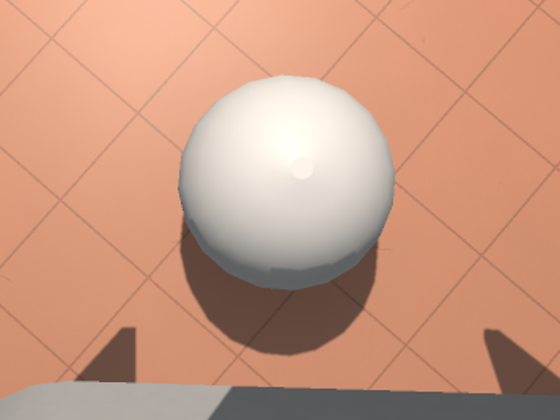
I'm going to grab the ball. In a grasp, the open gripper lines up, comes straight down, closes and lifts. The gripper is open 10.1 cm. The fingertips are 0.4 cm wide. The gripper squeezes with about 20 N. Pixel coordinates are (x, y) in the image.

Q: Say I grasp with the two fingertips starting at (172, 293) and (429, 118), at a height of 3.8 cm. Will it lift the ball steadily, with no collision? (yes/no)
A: yes
